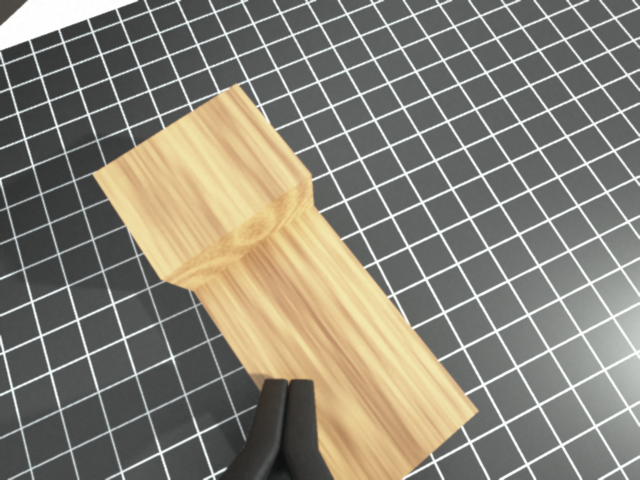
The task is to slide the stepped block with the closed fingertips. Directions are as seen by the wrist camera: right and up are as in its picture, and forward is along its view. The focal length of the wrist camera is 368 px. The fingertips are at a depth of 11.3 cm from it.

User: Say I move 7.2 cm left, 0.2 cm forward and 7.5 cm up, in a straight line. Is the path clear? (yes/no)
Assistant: no

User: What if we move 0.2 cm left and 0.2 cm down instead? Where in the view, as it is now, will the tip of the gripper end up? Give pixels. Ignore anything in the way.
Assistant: (282, 401)

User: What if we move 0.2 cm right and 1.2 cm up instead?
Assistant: (294, 357)
